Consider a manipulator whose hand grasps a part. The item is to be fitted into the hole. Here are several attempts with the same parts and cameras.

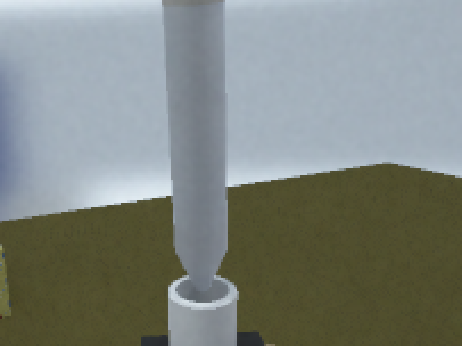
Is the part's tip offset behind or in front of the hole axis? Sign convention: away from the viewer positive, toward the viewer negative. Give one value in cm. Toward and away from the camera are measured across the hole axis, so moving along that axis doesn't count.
0.0

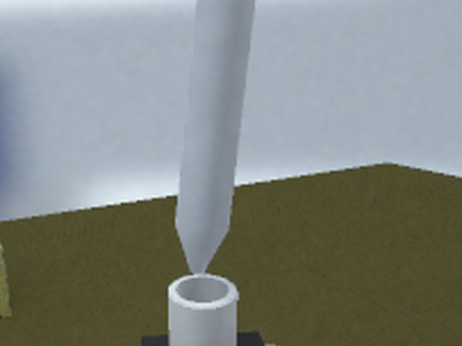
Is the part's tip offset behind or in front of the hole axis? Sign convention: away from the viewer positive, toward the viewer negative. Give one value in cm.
-0.2

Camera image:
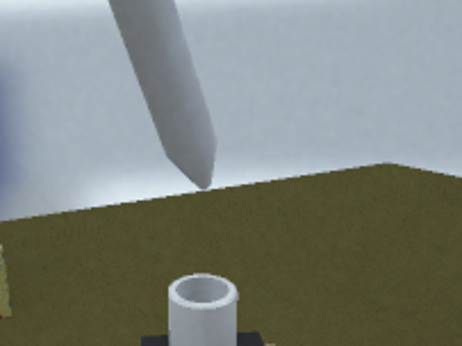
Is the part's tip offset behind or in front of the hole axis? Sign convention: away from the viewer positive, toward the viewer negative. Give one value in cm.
+0.5
